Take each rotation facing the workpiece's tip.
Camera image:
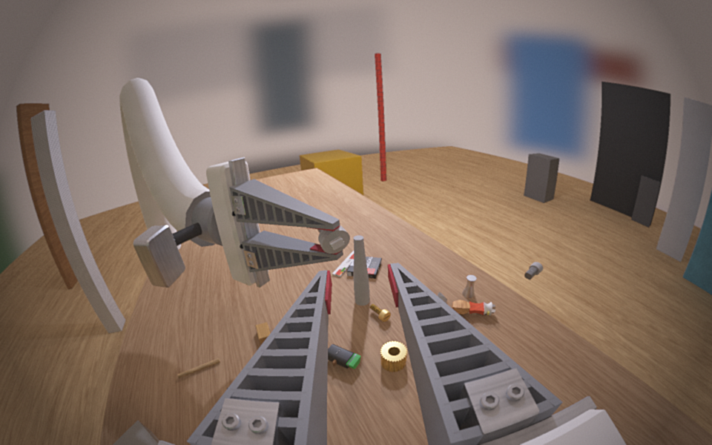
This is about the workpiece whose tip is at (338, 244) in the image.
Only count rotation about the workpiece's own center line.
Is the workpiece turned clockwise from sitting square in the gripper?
No
